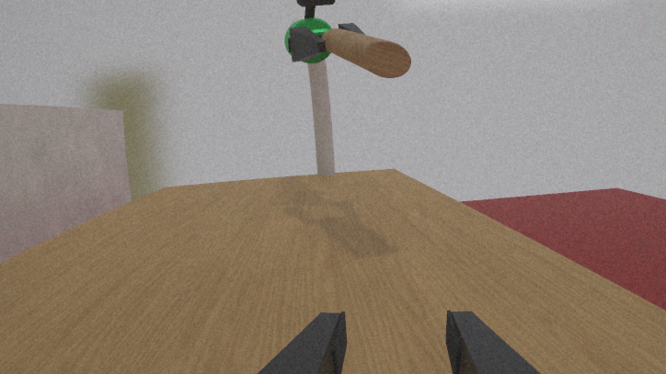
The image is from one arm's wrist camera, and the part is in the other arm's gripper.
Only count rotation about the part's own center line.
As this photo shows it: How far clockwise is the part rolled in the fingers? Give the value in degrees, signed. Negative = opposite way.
+19
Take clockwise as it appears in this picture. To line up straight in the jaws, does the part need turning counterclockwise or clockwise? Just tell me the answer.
Counterclockwise
